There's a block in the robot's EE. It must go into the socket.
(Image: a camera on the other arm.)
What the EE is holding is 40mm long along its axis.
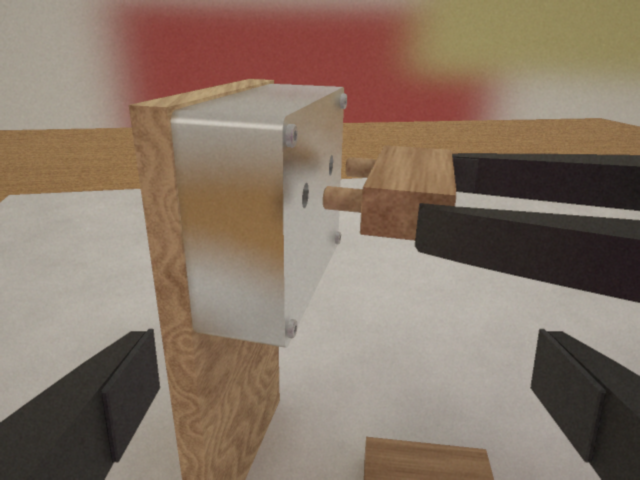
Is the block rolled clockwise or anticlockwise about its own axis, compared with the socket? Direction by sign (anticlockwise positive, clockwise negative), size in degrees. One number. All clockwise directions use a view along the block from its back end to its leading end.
0
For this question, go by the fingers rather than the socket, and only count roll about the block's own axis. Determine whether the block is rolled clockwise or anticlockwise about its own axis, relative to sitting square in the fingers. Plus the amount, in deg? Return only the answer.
0 deg
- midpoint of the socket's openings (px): [319, 178]
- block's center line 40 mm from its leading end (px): [450, 190]
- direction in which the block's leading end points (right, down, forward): [-0.97, -0.11, 0.20]
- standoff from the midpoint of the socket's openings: 6.5 mm
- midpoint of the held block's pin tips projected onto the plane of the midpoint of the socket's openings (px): [319, 178]
